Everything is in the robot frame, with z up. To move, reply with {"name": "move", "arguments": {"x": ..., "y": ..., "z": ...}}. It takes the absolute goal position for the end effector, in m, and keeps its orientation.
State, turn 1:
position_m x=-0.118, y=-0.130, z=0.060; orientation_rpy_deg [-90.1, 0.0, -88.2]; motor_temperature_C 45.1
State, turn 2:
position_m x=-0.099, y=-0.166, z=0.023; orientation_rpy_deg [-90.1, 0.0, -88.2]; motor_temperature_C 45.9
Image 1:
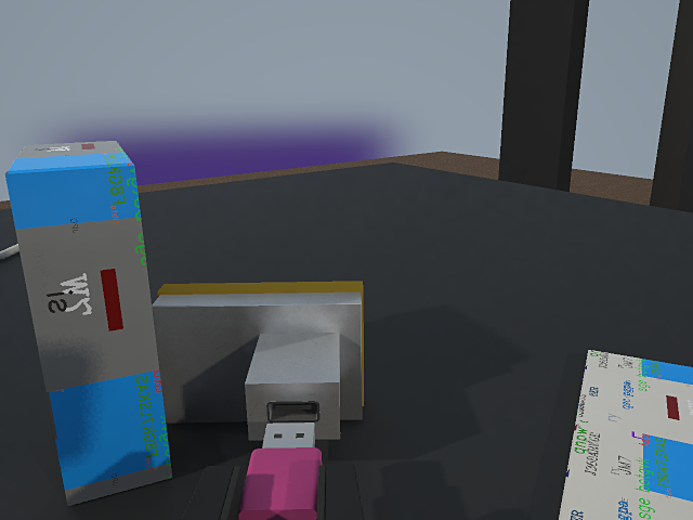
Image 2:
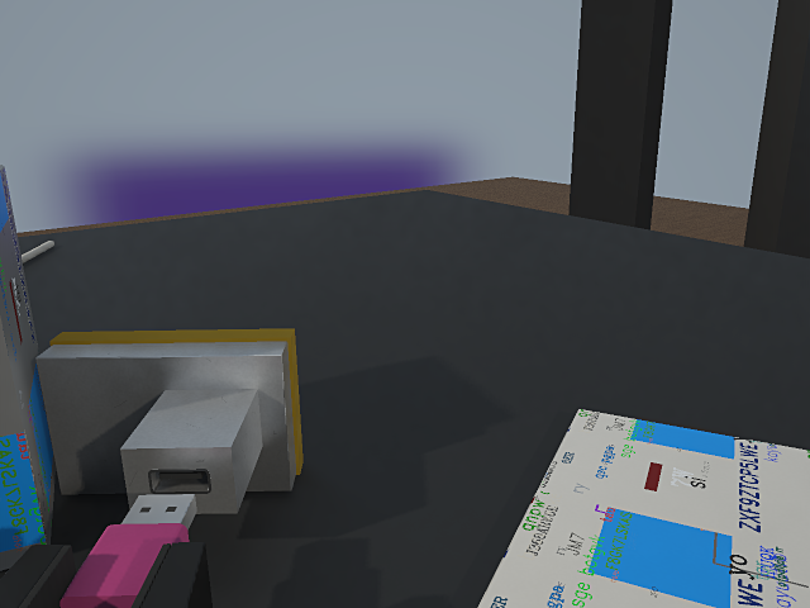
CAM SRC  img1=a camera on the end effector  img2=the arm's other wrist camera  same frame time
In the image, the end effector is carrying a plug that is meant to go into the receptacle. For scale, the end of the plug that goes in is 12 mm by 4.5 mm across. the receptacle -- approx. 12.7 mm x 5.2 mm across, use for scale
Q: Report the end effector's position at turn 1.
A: x=-0.118, y=-0.130, z=0.060
